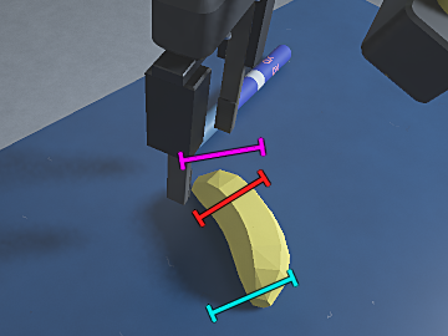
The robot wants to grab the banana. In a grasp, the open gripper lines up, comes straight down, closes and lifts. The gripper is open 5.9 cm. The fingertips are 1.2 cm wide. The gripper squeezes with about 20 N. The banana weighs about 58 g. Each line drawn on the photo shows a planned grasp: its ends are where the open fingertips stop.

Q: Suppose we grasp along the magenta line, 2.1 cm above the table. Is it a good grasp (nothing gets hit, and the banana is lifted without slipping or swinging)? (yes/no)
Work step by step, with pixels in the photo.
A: Open fingertips: (181, 160) and (262, 146)
Way in: clear.
Between the pads: nothing. They close 0.9 cm to the side of it.
Answer: no
